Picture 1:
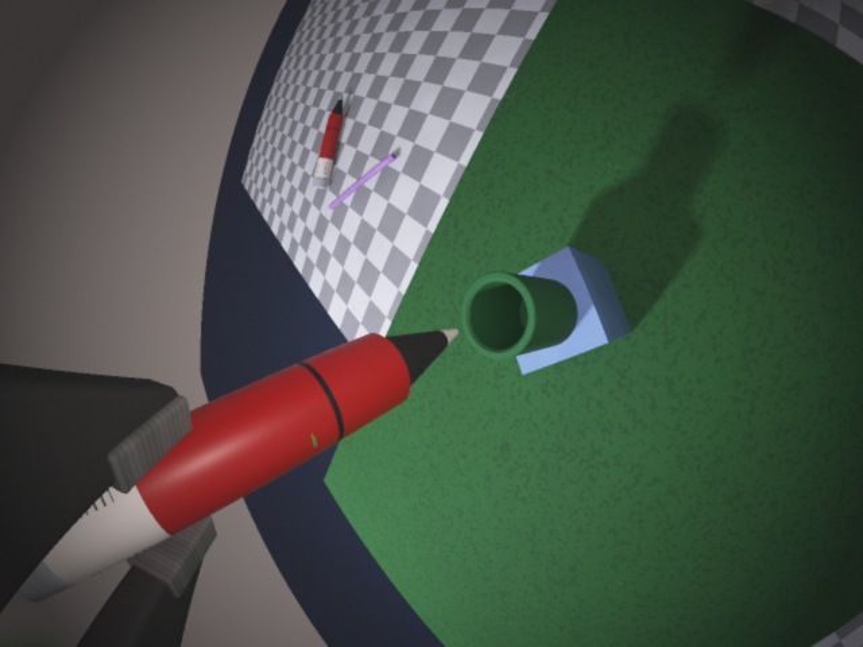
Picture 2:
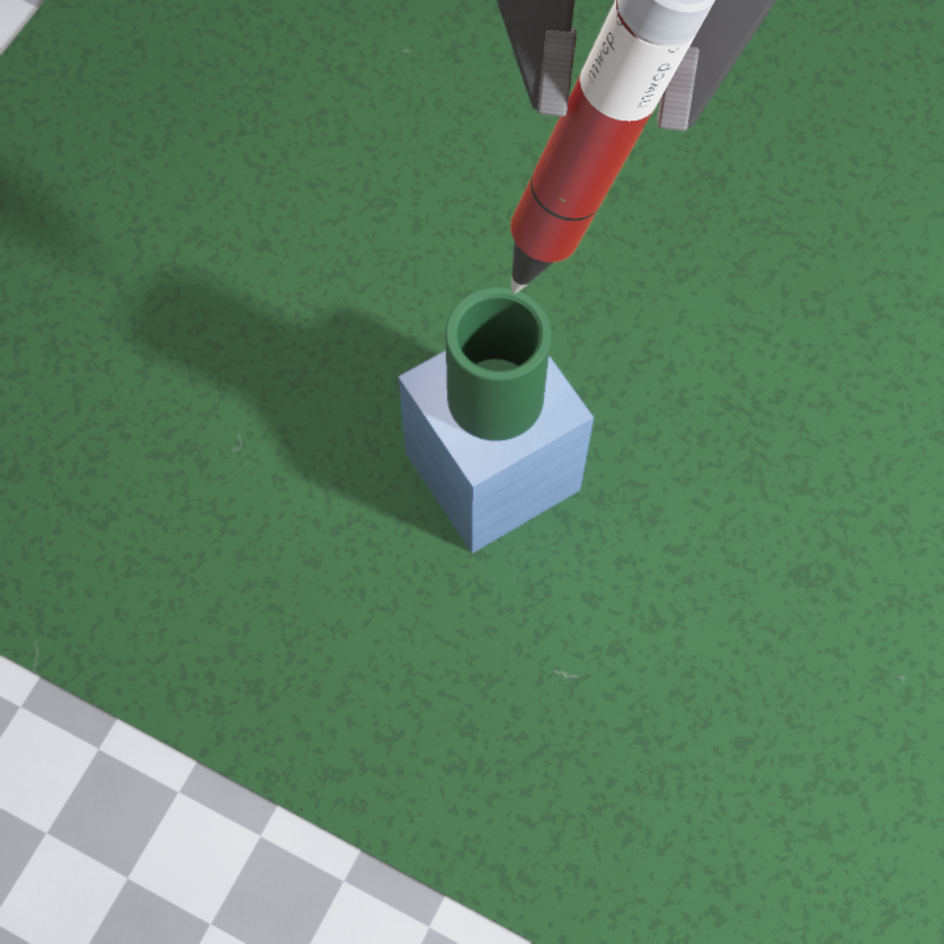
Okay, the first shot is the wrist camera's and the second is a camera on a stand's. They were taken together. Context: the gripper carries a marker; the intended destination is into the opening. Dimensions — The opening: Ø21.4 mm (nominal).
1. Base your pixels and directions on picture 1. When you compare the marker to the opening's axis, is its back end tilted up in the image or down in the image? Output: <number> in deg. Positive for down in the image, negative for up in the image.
14.3
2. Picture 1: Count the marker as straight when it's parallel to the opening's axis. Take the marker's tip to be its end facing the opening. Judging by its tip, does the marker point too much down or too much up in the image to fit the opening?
up
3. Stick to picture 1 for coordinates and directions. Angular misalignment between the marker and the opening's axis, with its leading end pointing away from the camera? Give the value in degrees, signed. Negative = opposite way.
-1.0
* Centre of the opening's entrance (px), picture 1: (495, 315)
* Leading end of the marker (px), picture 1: (456, 331)
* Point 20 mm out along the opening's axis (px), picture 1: (454, 317)
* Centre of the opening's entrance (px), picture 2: (498, 332)
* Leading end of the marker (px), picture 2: (514, 290)
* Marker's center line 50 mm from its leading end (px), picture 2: (577, 169)
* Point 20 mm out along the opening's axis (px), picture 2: (500, 293)
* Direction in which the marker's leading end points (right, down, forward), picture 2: [-0.25, 0.41, 0.87]
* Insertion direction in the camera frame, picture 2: [-0.01, 0.39, 0.92]
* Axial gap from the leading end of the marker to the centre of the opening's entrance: 19.9 mm
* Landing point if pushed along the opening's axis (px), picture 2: (511, 329)
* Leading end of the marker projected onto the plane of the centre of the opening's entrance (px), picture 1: (496, 327)
